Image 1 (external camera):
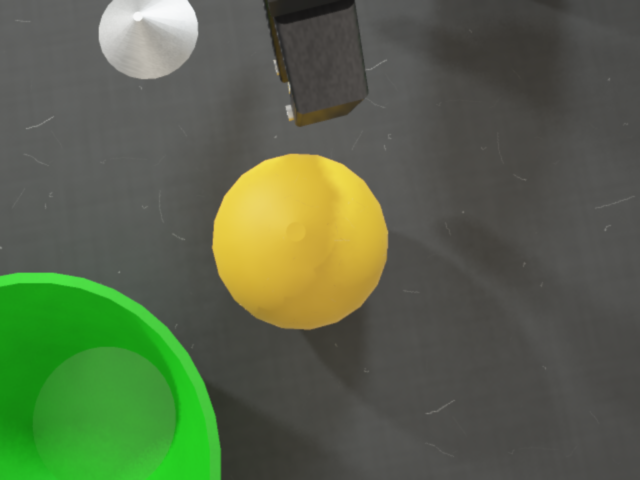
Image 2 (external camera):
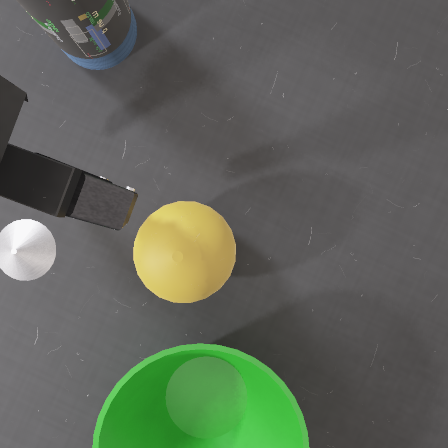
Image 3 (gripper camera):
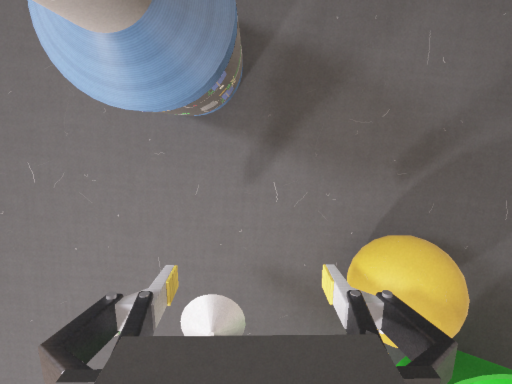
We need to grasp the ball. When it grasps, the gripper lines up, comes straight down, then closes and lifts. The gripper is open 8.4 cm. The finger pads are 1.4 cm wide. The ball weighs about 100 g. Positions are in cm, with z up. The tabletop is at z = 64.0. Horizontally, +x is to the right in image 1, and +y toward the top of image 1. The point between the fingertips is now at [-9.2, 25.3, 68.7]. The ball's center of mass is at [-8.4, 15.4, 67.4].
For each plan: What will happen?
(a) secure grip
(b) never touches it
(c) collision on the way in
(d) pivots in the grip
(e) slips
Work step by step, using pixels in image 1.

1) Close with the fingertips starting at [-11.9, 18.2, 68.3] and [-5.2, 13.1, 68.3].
Open fingertips: [210, 166] and [382, 299]
Their height above the table: 4.3 cm
Way in: clear.
The fingers overlap it by 2.6 cm from their tips.
Width at the pads: 6.6 cm
Once gripped, the pads press on it about 10° from head-on.
Weight: about 100 g
Center of mass: [301, 241], 0.1 cm horizontally from the middle of where it's gripped
The pads can hold that.
Answer: a
